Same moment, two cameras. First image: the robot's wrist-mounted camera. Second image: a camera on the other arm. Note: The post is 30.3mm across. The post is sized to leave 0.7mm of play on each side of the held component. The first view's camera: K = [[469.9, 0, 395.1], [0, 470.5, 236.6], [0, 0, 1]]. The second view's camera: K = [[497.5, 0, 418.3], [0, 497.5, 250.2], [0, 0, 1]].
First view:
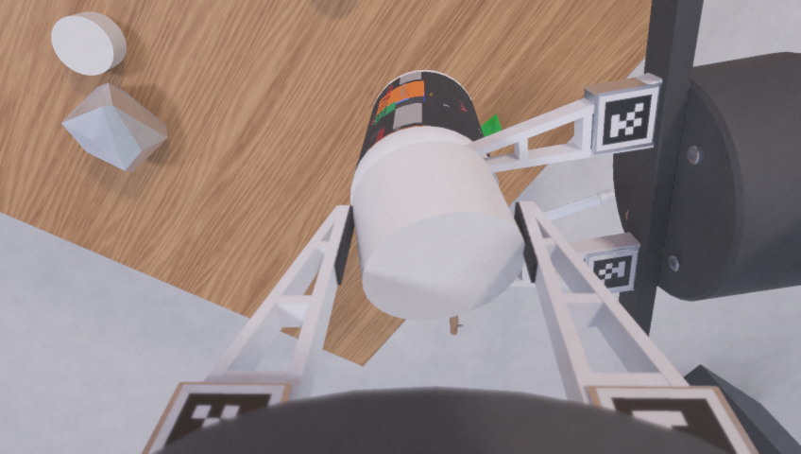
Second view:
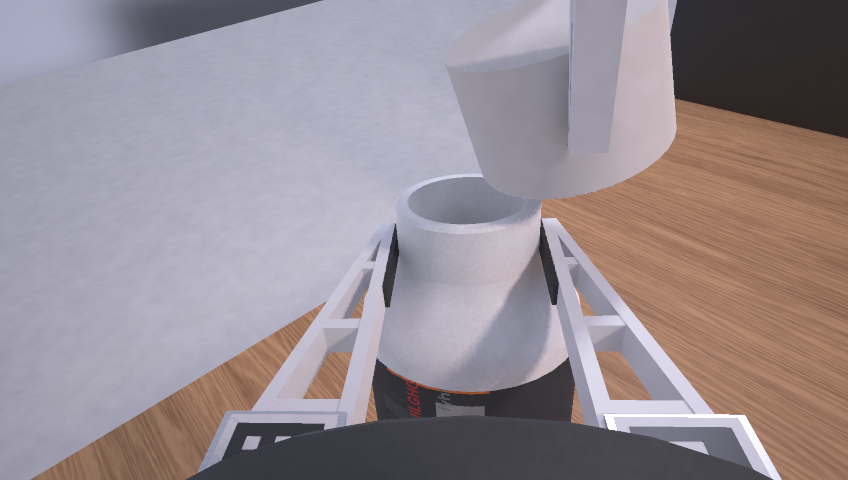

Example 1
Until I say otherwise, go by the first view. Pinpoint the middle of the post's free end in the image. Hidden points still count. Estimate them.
(425, 244)
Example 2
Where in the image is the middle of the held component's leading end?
(423, 200)
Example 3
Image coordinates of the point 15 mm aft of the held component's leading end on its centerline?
(436, 244)
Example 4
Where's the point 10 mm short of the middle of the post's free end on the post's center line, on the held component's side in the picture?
(425, 264)
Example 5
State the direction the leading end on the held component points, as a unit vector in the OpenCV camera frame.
[-0.15, -0.72, 0.68]
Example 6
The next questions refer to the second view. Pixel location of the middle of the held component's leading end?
(571, 144)
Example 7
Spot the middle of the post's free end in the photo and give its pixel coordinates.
(466, 198)
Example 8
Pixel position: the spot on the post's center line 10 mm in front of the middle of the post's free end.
(465, 151)
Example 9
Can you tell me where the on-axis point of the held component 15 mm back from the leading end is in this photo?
(556, 69)
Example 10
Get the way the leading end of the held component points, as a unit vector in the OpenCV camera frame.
[0.35, 0.75, 0.56]
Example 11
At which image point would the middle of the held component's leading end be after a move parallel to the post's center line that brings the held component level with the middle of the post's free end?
(567, 198)
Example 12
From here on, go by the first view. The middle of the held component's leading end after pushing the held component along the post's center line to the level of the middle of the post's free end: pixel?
(423, 181)
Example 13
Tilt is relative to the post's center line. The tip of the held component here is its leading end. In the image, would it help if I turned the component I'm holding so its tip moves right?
Yes
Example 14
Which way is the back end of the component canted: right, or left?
It's canted right.
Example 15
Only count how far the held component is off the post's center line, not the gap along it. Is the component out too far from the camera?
No
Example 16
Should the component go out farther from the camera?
Yes
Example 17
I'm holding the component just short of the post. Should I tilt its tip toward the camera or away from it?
Away from the camera.
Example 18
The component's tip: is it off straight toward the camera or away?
Toward, by 15°.
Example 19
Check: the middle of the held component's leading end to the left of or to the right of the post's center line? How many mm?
0.2 mm left
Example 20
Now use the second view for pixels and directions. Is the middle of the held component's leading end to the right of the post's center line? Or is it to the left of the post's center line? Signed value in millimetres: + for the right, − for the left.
20.2
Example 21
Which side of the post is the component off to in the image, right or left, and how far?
Right, 20.2 mm
